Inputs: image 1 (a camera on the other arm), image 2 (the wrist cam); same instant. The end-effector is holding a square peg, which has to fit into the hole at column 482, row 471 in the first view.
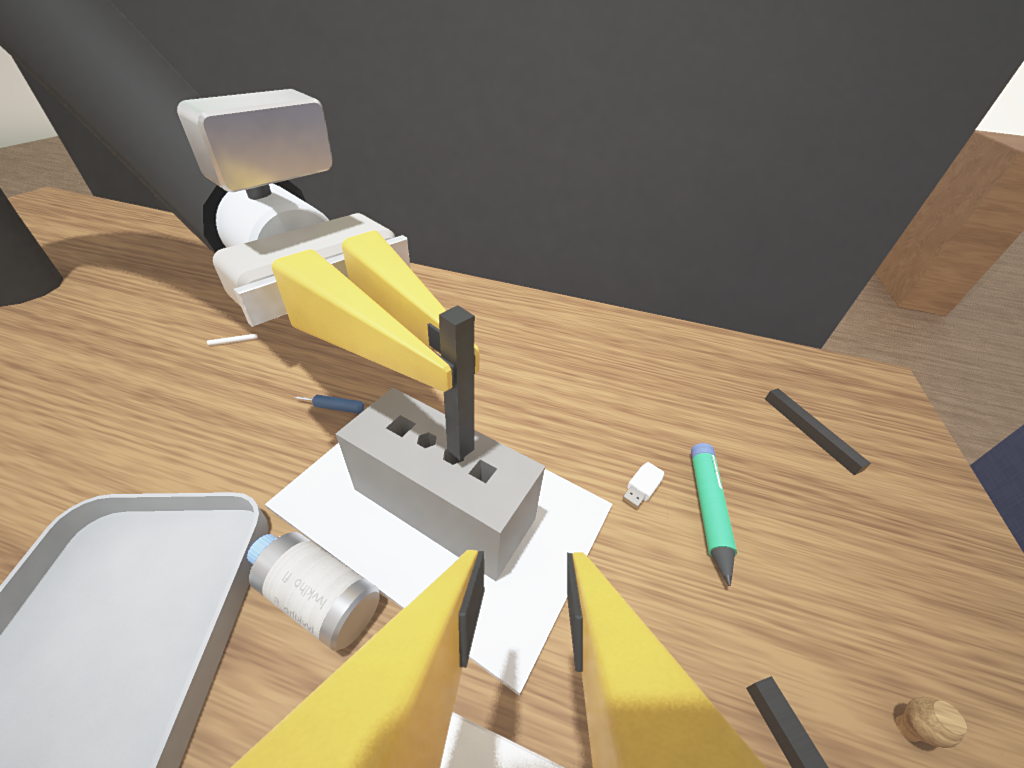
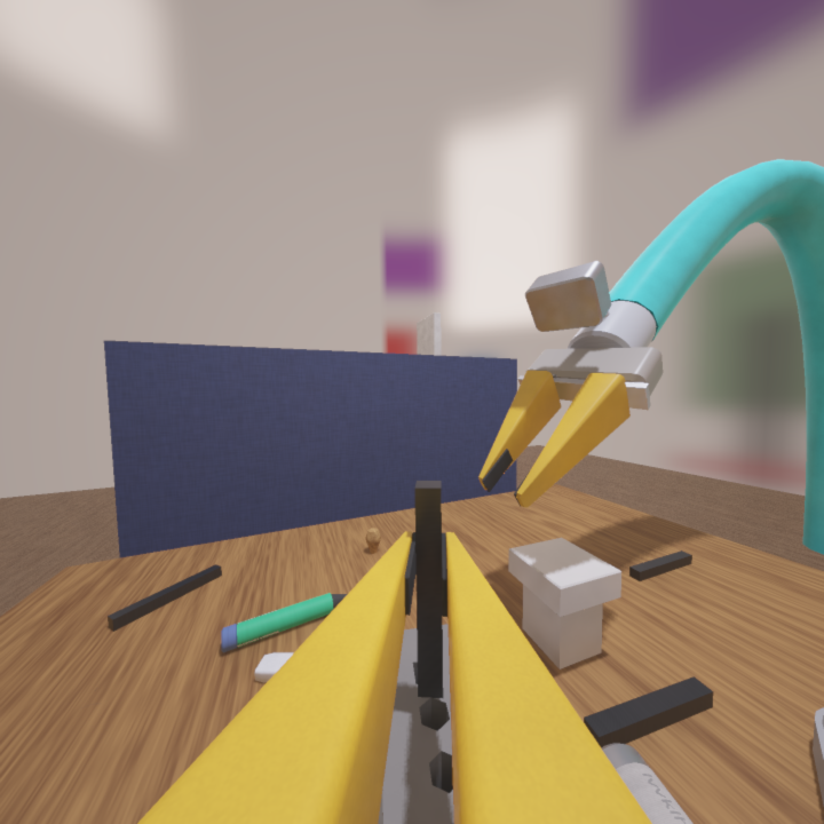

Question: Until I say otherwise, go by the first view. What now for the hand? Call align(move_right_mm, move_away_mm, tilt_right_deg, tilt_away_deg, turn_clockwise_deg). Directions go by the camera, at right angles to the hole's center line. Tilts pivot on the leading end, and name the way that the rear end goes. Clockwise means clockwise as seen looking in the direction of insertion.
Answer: align(12.5, -9.4, 0, 0, -13)

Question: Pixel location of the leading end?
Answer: [460, 449]

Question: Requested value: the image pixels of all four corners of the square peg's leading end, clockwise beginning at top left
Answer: [447, 449], [461, 439], [474, 449], [459, 460]

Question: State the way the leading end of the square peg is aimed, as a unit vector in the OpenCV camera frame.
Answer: [-0.06, 0.73, 0.68]

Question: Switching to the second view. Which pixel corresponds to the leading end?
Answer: [430, 685]

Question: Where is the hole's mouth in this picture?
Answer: [426, 671]

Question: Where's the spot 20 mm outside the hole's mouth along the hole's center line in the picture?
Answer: [425, 632]

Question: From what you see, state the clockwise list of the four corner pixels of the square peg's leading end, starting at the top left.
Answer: [419, 673], [443, 674], [443, 698], [417, 697]

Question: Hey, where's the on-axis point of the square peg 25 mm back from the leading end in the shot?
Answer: [430, 632]

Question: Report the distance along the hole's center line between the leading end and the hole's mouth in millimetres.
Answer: 8 mm

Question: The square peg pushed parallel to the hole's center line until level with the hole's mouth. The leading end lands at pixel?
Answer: [431, 702]

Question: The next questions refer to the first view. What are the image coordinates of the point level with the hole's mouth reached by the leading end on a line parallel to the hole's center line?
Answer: [461, 458]

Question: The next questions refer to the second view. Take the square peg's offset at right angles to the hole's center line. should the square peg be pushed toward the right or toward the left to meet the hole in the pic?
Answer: toward the left

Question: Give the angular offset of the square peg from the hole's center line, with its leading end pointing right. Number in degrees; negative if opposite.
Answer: 0
